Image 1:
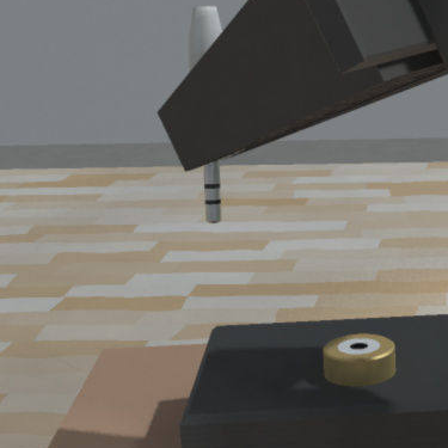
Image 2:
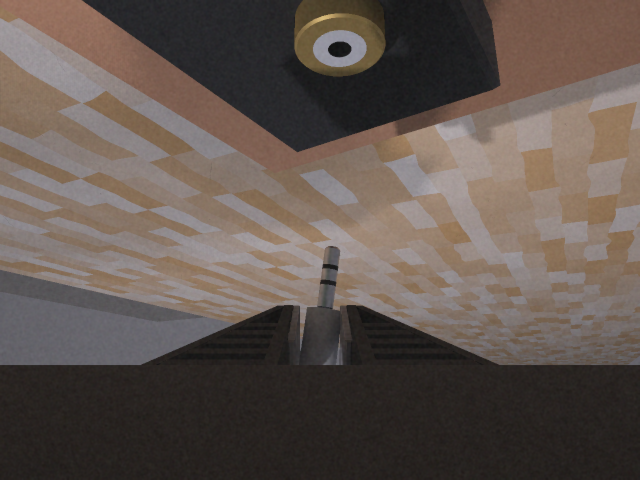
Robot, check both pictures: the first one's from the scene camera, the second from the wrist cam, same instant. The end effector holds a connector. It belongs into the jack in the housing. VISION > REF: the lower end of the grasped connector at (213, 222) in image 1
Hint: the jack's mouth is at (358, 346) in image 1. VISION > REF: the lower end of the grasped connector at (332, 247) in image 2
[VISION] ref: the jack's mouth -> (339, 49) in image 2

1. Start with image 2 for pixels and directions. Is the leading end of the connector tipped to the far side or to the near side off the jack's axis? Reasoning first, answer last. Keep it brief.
If it were straight, the connector would be seen about 73° from end-on
It's seen about 77° from end-on
Its rear end leans 77 - 73 = 4° to the far side, so its leading end points to the near side
So: Near side

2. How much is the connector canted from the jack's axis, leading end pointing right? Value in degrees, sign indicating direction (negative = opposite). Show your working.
Leading end at (332, 247)
20 mm back along its center line: (320, 337)
If it were straight, that would be at (333, 338)
The difference has a component of 12.9 px left
At about 4.71 px/mm, that's 12.9 / 4.71 = 2.7 mm
Its rear end leans asin(2.7 / 20) = 8° that way, so its leading end points right
So: 8

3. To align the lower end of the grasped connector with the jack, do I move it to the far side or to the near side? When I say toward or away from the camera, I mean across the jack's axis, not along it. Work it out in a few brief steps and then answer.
Image 2: leading end at (332, 247), jack at (339, 49)
Image 1: leading end at (213, 222), jack at (358, 346)
Let g be the gap along the axis, d the offset away from image 2's camera, and s the offset to the right in image 2
s ≈ -1.7 mm
In image 2 it looks 41.2 mm out along the axis: 0.77 g + 0.64 d + 0.01 s = 41.2
In image 1 it looks -30.6 mm across the axis (right is positive): -0.85 d - 0.53 s = -30.6
Solving: g = 22.7 mm, d = 37.1 mm
So: Near side
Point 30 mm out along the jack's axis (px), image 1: (352, 209)
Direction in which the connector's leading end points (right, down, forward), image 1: [0.03, 1.00, 0.07]
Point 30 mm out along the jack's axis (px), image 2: (342, 218)
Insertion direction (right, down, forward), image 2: [0.00, -0.95, 0.31]
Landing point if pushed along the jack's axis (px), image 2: (332, 155)
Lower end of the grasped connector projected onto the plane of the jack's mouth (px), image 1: (221, 320)

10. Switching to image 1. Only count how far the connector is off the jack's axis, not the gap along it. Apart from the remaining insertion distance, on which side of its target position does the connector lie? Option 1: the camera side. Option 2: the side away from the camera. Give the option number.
2
